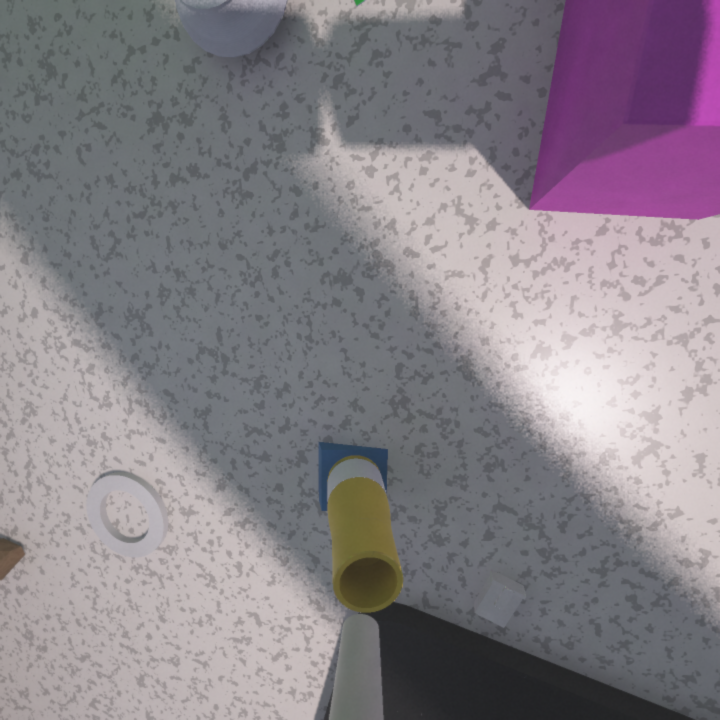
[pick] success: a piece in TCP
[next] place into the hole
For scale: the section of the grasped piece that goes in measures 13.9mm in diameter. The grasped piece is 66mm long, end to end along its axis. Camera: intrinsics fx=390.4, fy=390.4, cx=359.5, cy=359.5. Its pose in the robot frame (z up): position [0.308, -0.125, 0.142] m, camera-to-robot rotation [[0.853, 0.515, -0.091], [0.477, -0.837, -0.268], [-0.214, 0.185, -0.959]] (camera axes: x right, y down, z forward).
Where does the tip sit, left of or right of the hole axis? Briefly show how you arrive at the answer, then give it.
Tip at (360, 628), hole at (368, 583)
Gap along the axis ≈ 12.6 mm
Pushed straight in, it lands at (357, 596)
Its miss has a component of 12.2 px left
Scale that way ≈ 2.96 px/mm
Offset = 12.2 / 2.96 = 4.1 mm
Answer: Left
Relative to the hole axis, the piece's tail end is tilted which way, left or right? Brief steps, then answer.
Tip at (360, 628)
20 mm back along its center line: (357, 699)
If it were straight, that would be at (367, 695)
The difference has a component of 10.3 px left
At about 3.9 px/mm, that's 10.3 / 3.9 = 2.6 mm
Its tail end leans asin(2.6 / 20) = 7° that way, so its tip points right
Answer: Left
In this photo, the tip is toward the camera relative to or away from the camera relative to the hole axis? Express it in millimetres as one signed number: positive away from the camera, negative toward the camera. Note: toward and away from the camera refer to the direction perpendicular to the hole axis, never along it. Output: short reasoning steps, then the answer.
Tip at (360, 628), hole at (368, 583)
Gap along the axis ≈ 12.6 mm
Pushed straight in, it lands at (357, 596)
Its miss has a component of 11.2 px away from the camera
Scale that way ≈ 2.55 px/mm
Offset = 11.2 / 2.55 = 4.4 mm
Answer: +4.4
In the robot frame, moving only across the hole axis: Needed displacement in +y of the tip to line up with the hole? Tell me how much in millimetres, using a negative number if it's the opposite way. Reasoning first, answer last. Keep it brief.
Move right ≈ 4.1 mm, along [0.78, 0.55, -0.29]
Move away from the camera ≈ -4.4 mm, along [0.57, -0.82, -0.03]
y: 4.1 × 0.55 + -4.4 × -0.82 = 5.9 mm
Answer: +5.9
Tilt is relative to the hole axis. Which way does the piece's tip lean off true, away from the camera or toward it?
Toward
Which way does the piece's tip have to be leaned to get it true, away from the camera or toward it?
Away
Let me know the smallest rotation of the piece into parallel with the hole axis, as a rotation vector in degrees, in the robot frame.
[-7, 5, 1]
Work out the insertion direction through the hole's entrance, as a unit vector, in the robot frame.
[-0.26, -0.14, -0.96]
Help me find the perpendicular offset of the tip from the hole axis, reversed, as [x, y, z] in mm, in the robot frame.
[0.7, 5.9, -1.0]
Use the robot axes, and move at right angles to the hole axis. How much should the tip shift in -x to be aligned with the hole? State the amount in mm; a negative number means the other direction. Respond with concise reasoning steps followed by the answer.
Move right ≈ 4.1 mm, along [0.78, 0.55, -0.29]
Move away from the camera ≈ -4.4 mm, along [0.57, -0.82, -0.03]
x: 4.1 × 0.78 + -4.4 × 0.57 = 0.7 mm
Answer: -0.7
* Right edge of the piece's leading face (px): (378, 627)
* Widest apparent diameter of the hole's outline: 58 px
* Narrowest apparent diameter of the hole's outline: 50 px
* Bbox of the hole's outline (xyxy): [339, 557, 397, 608]
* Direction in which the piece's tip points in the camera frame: [0.05, -0.26, 0.96]
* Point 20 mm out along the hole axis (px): (375, 635)
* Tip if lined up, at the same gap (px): (372, 614)
